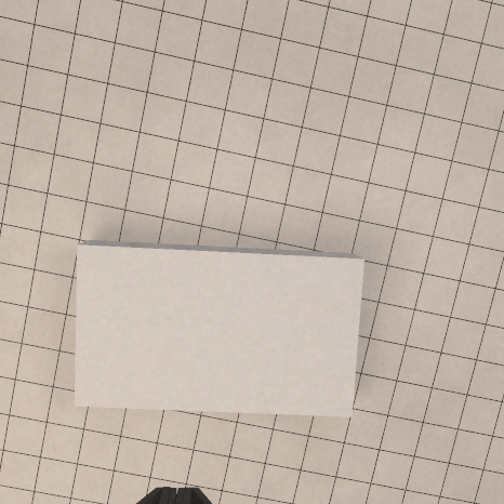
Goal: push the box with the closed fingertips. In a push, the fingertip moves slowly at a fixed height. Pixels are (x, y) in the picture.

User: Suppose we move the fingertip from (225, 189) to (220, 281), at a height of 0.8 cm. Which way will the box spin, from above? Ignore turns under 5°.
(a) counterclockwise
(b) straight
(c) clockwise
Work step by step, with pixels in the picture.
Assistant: In the picture, it goes mostly down.
The center of mass is at (218, 327).
The push's line passes through the center of mass.
Pushing down, through the center of mass, slides it with almost no turn.
Answer: b
